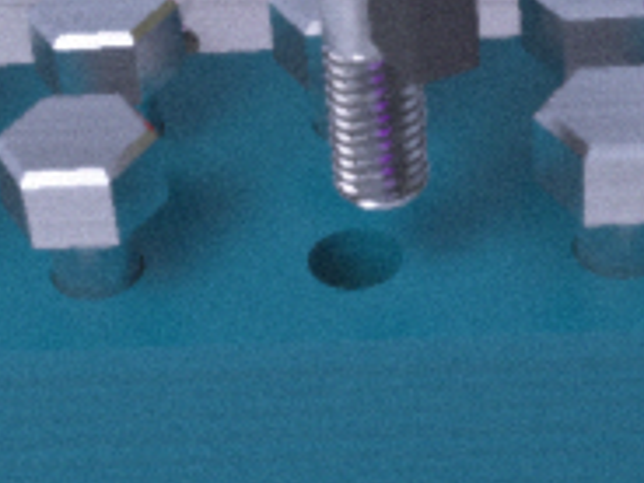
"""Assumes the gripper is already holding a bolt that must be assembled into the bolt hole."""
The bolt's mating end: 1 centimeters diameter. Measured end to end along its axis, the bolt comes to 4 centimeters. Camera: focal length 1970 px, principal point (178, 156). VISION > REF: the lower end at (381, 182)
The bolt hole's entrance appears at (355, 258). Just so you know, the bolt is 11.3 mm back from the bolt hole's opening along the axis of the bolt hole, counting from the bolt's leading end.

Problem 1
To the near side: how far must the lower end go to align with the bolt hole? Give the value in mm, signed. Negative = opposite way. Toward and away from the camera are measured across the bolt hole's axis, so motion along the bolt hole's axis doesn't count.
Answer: -1.8

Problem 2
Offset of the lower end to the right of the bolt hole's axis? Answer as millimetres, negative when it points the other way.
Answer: 3.4

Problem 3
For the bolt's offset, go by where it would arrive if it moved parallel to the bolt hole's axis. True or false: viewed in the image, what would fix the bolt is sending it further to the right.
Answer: False

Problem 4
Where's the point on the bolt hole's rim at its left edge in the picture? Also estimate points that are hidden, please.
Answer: (307, 262)

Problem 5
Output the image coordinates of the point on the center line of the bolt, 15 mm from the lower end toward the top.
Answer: (372, 61)

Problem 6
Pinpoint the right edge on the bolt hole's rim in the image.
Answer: (403, 255)

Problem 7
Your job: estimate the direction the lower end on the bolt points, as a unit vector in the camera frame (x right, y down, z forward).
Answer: [0.12, 0.81, 0.58]

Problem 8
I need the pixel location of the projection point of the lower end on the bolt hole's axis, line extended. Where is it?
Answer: (348, 174)

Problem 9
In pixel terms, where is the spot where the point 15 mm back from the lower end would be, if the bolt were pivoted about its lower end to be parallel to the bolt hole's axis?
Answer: (372, 61)

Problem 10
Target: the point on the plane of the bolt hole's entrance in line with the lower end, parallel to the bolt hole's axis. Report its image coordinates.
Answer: (387, 266)
